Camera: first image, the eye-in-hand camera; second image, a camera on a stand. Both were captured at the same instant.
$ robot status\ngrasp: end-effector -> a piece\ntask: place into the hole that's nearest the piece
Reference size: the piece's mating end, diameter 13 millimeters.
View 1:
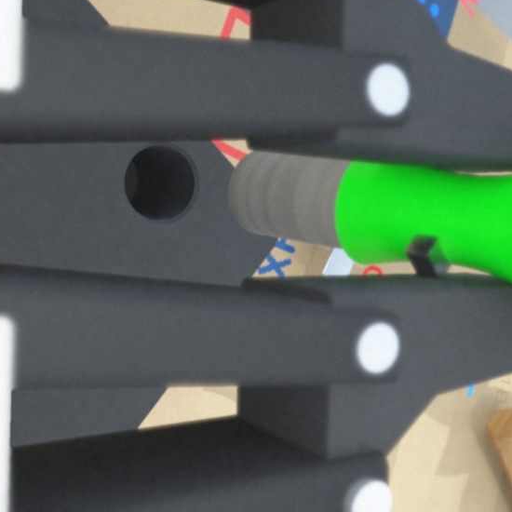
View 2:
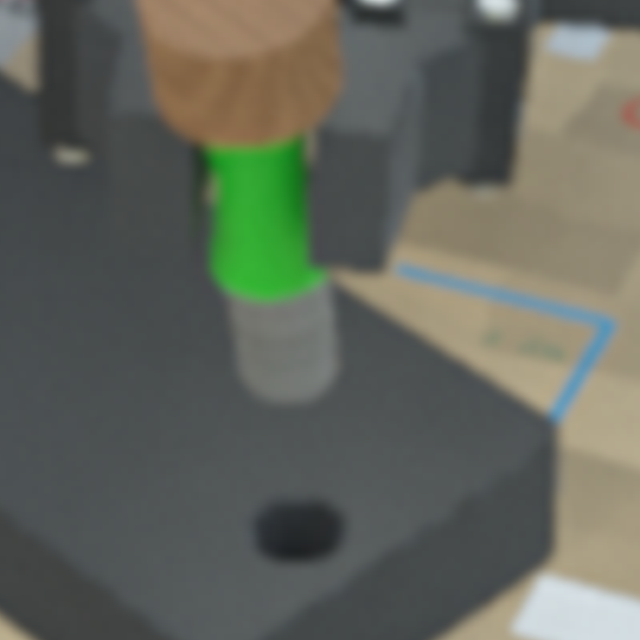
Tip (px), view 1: (258, 191)
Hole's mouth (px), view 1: (162, 183)
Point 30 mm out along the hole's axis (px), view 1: (265, 191)
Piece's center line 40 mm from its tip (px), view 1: (489, 223)
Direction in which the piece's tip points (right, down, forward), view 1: [-0.85, -0.13, 0.51]
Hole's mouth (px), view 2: (297, 529)
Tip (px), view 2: (289, 369)
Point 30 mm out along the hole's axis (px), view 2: (290, 359)
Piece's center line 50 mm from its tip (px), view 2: (248, 83)
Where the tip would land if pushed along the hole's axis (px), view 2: (296, 529)
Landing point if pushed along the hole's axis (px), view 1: (162, 183)
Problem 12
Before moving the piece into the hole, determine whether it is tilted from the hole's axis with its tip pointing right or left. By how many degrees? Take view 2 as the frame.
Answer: Right, 4°
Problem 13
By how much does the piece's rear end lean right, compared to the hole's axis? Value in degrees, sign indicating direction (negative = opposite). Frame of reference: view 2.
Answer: -4
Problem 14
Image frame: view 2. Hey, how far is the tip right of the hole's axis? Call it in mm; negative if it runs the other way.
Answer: -0.1
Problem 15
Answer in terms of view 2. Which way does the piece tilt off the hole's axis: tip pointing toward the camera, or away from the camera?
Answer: Away
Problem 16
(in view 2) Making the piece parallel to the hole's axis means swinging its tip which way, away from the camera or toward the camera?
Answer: Toward
